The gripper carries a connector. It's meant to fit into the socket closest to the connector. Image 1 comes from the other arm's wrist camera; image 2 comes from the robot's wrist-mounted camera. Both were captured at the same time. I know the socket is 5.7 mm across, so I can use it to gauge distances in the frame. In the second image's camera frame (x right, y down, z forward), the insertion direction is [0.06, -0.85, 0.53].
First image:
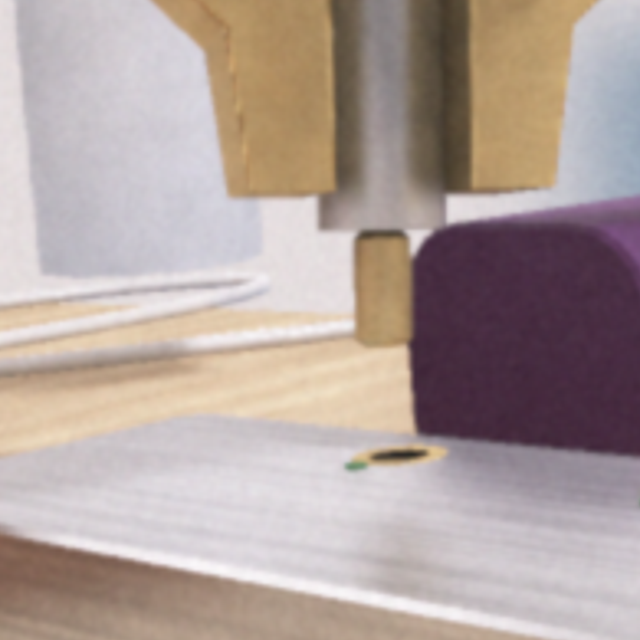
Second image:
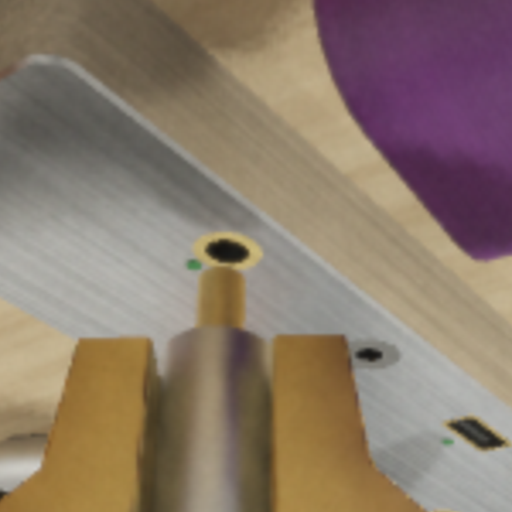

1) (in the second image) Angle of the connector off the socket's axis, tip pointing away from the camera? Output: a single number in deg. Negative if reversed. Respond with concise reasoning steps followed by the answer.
Tip at (222, 275)
20 mm back along its center line: (215, 429)
If it were straight, that would be at (203, 435)
The difference has a component of 6.6 px towards the camera
At about 3.78 px/mm, that's 6.6 / 3.78 = 1.7 mm
Its back end leans asin(1.7 / 20) = 5° that way, so its tip points away from the camera
=> 5
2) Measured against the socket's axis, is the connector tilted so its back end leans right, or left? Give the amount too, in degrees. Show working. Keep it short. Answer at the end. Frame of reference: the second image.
Tip at (222, 275)
20 mm back along its center line: (215, 429)
If it were straight, that would be at (203, 435)
The difference has a component of 11.3 px right
At about 9.52 px/mm, that's 11.3 / 9.52 = 1.2 mm
Its back end leans asin(1.2 / 20) = 3° that way, so its tip points left
=> 3° right
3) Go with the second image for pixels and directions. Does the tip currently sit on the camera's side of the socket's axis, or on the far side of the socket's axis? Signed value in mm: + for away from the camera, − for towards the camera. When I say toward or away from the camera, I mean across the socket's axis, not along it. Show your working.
The second image: tip at (222, 275), socket at (227, 251)
The first image: tip at (383, 346), socket at (399, 455)
Let g be the gap along the axis, d the offset away from the second image's camera, and s the offset to the right in the second image
s ≈ -0.3 mm
In the second image it looks 2.8 mm out along the axis: 0.84 g + 0.54 d = 2.8
In the first image it looks 10.4 mm out along the axis: 0.98 g - 0.2 d + 0.01 s = 10.4
Solving: g = 8.9 mm, d = -8.6 mm
=> -8.6
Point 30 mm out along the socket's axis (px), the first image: (374, 124)
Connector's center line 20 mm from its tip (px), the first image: (379, 134)
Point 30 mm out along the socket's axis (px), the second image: (202, 476)
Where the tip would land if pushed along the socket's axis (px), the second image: (229, 212)
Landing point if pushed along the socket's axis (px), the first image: (390, 438)
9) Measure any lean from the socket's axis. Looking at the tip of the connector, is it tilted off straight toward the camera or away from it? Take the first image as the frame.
Toward
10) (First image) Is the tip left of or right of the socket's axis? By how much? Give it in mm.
0.7 mm left
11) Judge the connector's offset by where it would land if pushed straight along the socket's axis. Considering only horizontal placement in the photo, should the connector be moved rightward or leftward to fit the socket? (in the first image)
It should be moved rightward.
